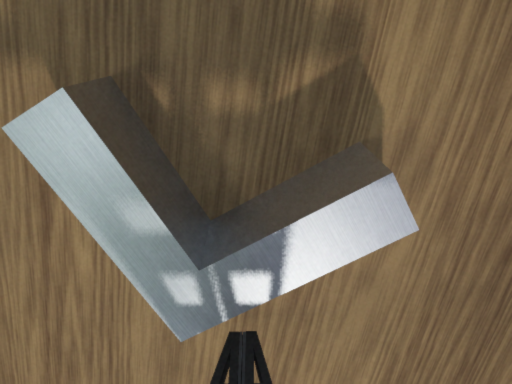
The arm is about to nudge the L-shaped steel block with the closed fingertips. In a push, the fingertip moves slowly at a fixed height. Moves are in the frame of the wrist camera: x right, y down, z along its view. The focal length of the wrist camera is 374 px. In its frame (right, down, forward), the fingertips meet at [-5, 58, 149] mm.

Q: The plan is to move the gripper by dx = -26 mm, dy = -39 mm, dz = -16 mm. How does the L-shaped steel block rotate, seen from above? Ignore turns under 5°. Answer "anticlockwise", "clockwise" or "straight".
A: clockwise
